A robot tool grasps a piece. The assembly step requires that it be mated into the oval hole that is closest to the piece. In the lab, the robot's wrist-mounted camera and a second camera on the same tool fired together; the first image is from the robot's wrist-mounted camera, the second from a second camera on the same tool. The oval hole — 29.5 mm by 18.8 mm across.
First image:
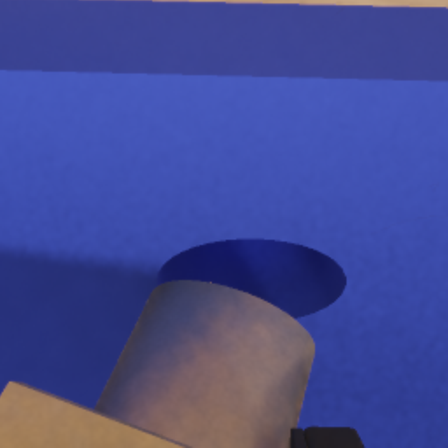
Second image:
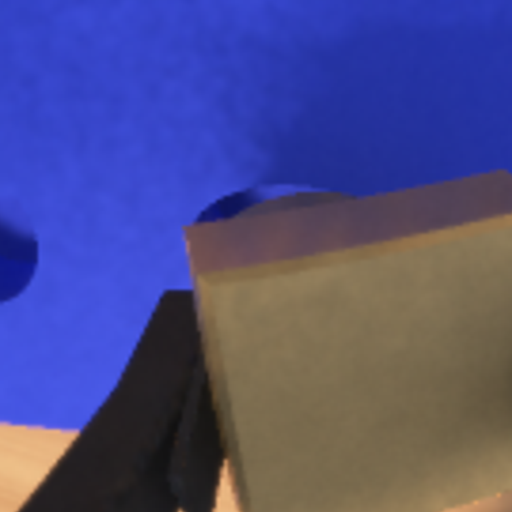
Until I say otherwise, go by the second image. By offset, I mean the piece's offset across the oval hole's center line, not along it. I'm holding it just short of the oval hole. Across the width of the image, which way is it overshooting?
To the right.
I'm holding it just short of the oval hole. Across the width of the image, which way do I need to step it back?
To the left.
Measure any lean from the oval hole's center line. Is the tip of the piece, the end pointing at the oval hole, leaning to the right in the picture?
No
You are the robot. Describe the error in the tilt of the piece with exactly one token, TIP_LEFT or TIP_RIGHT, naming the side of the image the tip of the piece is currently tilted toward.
TIP_LEFT
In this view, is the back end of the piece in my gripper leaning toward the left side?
No
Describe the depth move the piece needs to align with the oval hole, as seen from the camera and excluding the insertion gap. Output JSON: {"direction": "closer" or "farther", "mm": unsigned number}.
{"direction": "farther", "mm": 4}
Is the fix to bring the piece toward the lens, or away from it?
Away from the lens, 4 mm.
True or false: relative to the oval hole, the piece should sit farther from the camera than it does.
True
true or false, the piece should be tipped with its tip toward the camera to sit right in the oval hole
true
